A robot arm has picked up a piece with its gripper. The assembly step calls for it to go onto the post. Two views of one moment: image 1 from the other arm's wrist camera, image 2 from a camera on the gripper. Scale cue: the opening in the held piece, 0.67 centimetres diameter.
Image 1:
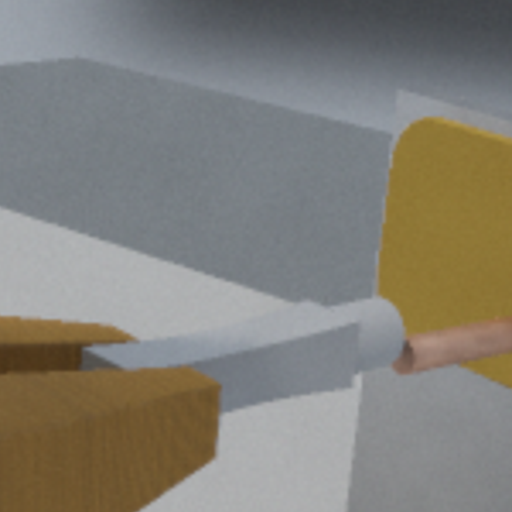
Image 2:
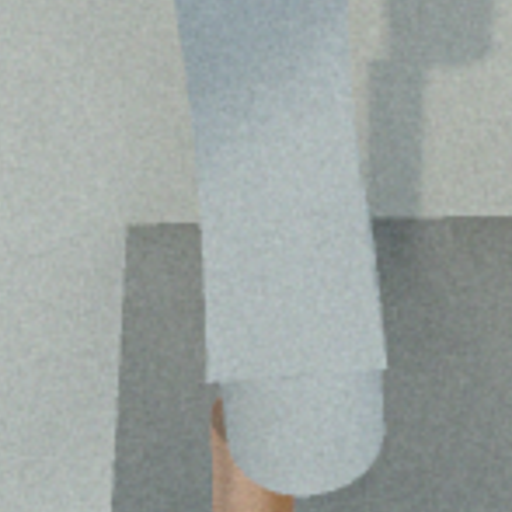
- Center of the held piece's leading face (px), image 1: (380, 331)
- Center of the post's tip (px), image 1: (401, 356)
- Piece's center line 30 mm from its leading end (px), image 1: (253, 362)
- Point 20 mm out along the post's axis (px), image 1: (313, 374)
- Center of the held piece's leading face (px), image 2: (305, 432)
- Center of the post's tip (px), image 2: (252, 415)
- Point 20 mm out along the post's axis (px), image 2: (250, 219)
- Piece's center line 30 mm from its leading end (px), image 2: (275, 121)
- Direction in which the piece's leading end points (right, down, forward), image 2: [0.07, 0.86, 0.51]
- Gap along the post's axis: 1.9 mm
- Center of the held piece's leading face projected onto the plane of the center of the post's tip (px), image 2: (305, 450)
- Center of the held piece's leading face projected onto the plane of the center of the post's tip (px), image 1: (388, 330)

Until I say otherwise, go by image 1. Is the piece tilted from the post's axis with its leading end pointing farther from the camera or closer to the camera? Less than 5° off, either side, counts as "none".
none

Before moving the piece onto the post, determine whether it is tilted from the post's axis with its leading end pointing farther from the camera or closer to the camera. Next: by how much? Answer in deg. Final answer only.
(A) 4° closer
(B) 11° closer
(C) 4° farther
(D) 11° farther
C

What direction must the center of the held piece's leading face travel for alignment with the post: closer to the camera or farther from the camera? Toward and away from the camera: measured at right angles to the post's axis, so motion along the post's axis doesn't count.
Closer

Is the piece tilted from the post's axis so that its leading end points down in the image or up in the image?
Up

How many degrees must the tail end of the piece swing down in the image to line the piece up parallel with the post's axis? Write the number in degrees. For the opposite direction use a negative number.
-2
